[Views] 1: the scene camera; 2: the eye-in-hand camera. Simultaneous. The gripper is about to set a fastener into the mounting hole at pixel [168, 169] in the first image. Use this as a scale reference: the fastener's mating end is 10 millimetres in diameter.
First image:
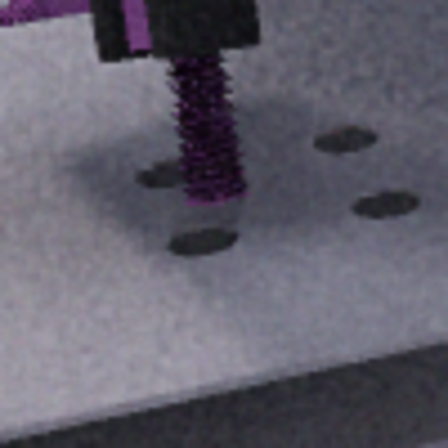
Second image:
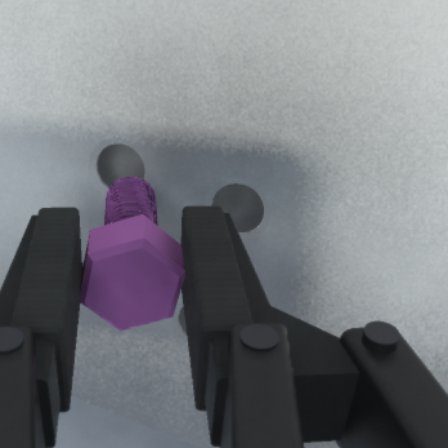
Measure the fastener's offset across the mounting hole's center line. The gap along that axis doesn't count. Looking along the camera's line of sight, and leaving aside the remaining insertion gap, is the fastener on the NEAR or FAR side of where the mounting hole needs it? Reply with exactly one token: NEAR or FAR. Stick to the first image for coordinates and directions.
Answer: NEAR
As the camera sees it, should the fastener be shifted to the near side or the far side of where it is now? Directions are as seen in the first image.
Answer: the far side
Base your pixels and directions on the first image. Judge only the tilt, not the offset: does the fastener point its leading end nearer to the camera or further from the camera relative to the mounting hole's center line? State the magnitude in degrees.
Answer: 20.2° nearer
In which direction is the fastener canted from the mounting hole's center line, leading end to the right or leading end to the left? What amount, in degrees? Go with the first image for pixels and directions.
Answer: 1.5° right
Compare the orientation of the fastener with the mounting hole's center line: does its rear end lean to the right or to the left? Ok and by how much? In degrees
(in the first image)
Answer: 1.5° left
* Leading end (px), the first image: (218, 201)
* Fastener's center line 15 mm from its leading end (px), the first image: (202, 101)
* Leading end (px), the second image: (130, 197)
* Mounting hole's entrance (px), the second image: (237, 210)
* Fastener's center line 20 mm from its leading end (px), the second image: (131, 248)
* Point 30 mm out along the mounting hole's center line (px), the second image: (201, 276)
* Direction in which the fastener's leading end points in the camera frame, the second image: [-0.01, -0.53, 0.85]
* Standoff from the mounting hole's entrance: 3 mm
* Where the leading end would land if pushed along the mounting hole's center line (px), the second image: (135, 193)
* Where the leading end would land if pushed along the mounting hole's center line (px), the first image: (220, 218)
